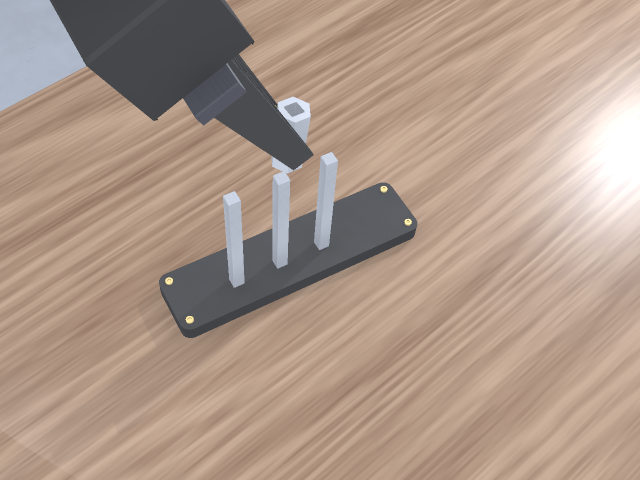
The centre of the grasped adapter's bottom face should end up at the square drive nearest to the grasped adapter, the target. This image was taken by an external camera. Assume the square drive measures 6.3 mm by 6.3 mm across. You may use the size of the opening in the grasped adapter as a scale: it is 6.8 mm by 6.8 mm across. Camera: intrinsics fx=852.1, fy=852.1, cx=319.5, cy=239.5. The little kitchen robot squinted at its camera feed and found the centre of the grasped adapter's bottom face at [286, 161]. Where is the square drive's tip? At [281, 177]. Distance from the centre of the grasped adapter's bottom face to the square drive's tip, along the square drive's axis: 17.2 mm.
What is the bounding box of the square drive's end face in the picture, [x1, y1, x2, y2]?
[273, 171, 289, 183]

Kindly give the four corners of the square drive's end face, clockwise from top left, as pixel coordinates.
[273, 175], [283, 171], [289, 179], [279, 183]

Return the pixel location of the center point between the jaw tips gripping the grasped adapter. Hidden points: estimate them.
[291, 144]

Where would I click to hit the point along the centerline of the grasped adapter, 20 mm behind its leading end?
[291, 130]

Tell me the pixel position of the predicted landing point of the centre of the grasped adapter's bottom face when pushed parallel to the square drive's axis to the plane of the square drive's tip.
[285, 184]

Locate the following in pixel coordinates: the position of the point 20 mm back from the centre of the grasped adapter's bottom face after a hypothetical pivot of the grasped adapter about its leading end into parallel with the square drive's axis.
[287, 131]

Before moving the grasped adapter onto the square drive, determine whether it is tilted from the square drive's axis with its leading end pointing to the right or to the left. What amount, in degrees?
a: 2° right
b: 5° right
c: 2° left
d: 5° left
d

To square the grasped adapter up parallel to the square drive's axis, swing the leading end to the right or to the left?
Right

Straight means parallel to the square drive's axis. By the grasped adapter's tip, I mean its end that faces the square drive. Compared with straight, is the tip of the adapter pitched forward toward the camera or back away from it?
The tip is pitched forward toward the camera.

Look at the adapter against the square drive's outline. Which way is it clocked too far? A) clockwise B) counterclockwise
B

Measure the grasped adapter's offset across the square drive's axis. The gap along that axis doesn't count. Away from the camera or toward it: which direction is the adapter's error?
Toward the camera.

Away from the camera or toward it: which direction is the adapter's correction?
Away from the camera.

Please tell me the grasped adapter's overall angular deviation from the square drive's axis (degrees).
6°
